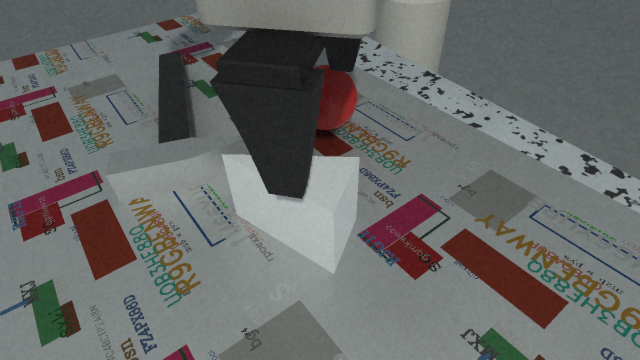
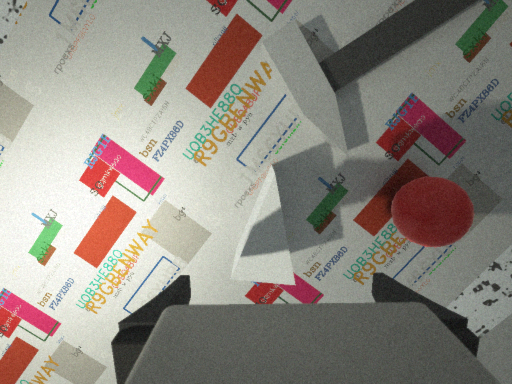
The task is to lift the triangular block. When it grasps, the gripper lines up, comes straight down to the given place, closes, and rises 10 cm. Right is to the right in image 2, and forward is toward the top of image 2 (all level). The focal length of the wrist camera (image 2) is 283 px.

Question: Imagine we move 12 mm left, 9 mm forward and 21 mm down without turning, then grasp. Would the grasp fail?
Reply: Yes

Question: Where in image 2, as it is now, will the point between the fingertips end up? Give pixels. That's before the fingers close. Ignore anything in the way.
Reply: (256, 250)
